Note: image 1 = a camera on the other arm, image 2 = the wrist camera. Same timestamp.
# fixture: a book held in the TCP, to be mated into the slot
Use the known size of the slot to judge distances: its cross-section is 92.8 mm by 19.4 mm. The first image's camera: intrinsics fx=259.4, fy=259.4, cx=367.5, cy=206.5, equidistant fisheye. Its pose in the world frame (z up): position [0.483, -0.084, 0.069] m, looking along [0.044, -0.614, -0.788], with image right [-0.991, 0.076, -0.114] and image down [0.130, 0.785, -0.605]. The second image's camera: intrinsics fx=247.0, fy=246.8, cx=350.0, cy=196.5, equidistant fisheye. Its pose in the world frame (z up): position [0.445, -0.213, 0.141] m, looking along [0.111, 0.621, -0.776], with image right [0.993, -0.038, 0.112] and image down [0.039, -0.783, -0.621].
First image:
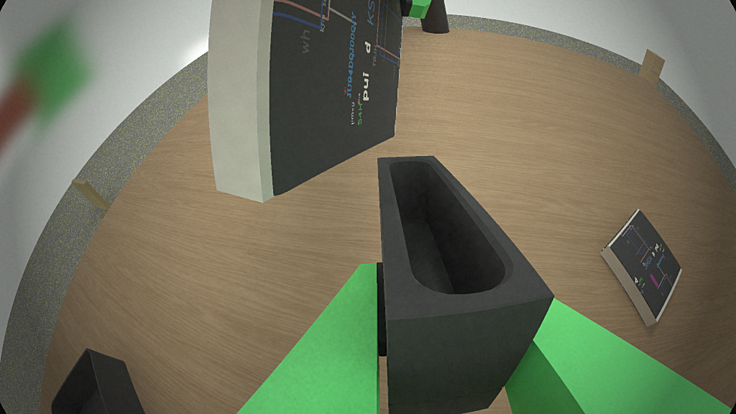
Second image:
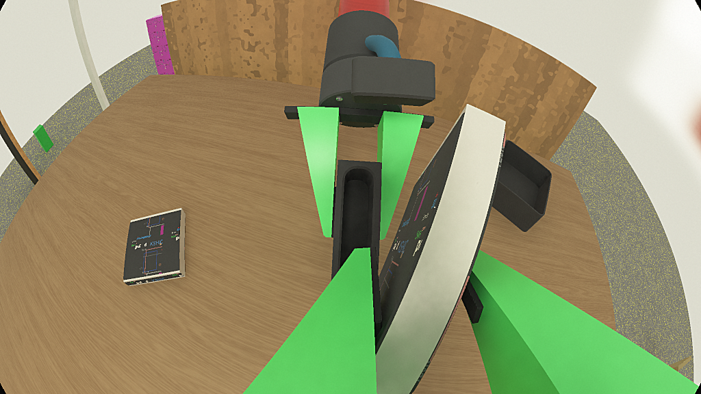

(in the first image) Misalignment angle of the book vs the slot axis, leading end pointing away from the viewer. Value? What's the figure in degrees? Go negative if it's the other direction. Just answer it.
+0.9
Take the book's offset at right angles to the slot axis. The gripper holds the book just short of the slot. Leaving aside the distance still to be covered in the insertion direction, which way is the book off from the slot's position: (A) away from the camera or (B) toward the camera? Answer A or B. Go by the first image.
A
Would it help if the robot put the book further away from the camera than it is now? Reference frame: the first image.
No
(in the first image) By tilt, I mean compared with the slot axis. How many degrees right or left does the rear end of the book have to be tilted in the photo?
6.9° left.
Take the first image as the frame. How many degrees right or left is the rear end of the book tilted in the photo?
6.9° right.
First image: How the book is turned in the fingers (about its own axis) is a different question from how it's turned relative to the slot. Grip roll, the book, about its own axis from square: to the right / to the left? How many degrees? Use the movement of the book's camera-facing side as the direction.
Left, 25.7 degrees
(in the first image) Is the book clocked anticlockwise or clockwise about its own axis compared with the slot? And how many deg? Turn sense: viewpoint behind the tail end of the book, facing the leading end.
Clockwise, 19.8 degrees
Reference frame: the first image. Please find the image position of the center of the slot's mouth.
(425, 191)
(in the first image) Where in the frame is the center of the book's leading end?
(339, 149)
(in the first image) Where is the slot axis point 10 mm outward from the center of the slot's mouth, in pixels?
(425, 161)
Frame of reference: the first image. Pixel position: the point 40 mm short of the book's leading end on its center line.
(345, 28)
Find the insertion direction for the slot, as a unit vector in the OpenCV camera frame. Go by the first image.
[0.06, 0.91, 0.40]
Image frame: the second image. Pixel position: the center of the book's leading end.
(403, 250)
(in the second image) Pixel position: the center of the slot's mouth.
(356, 238)
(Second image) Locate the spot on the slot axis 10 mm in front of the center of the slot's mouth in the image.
(357, 238)
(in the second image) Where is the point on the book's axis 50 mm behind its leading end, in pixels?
(421, 252)
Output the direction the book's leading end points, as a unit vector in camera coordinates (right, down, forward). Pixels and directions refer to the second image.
[0.08, 0.20, 0.98]
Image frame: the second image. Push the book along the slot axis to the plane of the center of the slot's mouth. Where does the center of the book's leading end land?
(398, 249)
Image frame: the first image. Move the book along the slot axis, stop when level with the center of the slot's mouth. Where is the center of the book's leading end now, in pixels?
(343, 189)
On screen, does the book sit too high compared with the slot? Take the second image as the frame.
No
